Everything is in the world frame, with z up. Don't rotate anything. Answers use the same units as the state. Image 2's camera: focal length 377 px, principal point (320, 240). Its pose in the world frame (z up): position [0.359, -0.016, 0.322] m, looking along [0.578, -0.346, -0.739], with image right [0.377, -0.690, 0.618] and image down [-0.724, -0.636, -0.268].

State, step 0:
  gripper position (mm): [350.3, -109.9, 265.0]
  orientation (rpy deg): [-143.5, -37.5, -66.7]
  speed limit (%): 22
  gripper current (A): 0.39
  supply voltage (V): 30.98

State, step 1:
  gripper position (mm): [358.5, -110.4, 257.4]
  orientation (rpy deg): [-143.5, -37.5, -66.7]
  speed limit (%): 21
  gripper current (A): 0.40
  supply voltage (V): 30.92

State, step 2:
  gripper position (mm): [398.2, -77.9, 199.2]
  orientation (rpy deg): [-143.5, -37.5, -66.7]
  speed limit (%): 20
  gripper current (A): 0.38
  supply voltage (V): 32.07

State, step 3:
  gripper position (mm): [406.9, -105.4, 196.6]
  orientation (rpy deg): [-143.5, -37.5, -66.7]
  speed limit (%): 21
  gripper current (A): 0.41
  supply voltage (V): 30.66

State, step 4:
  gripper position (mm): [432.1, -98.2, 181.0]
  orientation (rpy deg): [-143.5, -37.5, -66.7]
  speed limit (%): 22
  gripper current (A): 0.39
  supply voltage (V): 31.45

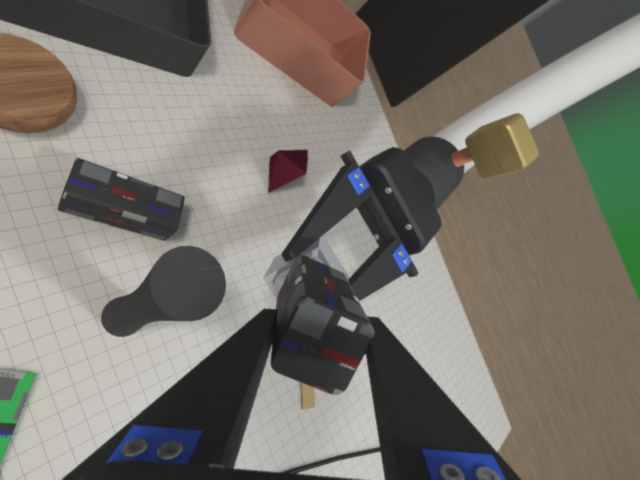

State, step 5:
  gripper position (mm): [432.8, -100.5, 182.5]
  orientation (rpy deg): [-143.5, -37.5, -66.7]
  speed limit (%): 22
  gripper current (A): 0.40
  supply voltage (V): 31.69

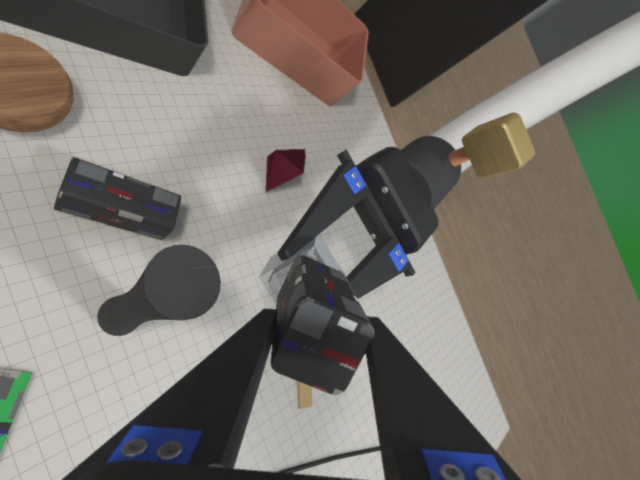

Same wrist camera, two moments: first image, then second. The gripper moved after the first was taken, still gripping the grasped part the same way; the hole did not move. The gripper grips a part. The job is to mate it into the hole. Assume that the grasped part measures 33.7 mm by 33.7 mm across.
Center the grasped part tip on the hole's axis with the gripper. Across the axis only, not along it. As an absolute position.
[428.2, -99.4, 176.7]
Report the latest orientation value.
[-143.5, -37.5, -66.7]
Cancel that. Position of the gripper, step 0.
[350.3, -109.9, 265.0]
